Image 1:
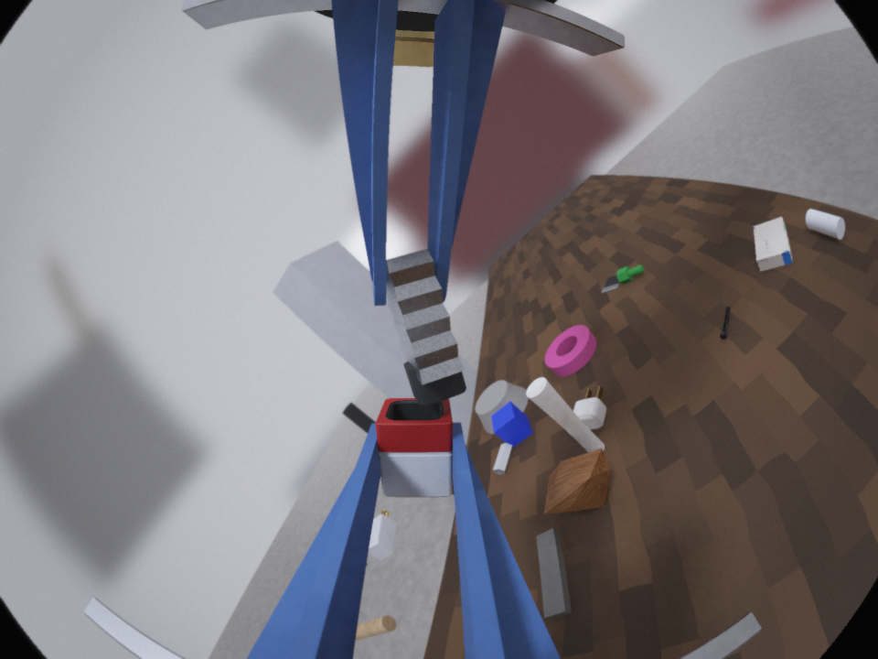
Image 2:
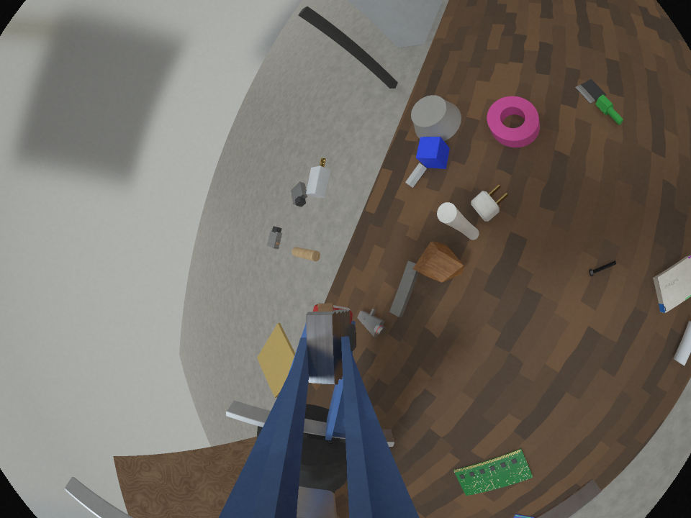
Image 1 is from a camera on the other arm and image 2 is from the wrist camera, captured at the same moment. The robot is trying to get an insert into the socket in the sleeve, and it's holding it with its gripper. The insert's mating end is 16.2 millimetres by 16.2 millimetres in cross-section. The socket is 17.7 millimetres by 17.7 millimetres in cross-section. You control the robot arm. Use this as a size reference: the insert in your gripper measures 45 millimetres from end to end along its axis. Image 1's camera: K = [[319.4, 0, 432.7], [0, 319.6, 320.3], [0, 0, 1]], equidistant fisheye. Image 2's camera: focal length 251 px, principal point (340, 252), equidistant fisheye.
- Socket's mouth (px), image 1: (415, 409)
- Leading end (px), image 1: (439, 393)
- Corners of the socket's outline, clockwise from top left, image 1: (393, 401), (440, 400), (441, 419), (386, 419)
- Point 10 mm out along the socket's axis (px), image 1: (414, 382)
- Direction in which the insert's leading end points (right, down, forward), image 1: [0.28, 0.96, 0.08]
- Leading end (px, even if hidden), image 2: (343, 336)
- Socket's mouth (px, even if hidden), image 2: (330, 327)
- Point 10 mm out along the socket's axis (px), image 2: (329, 330)
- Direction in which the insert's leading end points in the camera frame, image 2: [0.23, 0.20, 0.95]
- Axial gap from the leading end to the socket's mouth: 7 mm
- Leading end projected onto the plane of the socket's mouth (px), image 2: (342, 334)
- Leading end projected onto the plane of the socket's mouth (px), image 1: (440, 412)
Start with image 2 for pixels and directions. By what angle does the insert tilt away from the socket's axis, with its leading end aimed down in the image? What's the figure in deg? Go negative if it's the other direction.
4
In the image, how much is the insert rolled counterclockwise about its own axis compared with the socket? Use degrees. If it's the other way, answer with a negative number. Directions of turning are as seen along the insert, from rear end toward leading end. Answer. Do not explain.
13
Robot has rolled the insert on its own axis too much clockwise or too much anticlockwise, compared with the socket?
anticlockwise
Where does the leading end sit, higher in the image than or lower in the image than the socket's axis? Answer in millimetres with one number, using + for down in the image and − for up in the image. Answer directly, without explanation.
4
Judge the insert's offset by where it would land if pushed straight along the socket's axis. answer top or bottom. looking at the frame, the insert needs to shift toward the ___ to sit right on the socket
top
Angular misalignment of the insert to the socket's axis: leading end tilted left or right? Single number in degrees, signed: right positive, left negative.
15
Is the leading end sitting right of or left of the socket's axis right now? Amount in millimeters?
8 mm right
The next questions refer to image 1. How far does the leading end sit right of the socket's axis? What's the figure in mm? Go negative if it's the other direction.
8
